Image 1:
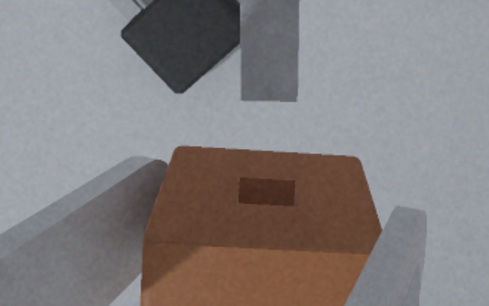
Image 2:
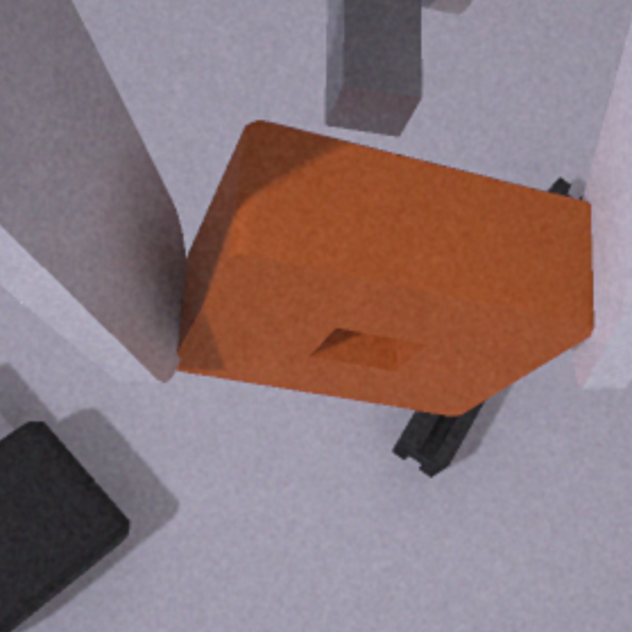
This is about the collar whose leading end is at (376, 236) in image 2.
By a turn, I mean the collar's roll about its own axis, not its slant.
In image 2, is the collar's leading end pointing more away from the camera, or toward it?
Away
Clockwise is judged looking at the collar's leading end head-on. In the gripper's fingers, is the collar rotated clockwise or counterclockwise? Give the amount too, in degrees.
Counterclockwise, 22°
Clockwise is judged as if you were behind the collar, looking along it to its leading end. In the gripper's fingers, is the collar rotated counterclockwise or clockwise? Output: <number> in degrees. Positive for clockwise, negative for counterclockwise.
22
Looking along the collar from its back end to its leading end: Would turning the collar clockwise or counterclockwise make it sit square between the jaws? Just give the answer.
Counterclockwise
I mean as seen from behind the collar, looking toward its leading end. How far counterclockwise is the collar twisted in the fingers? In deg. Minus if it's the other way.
-22
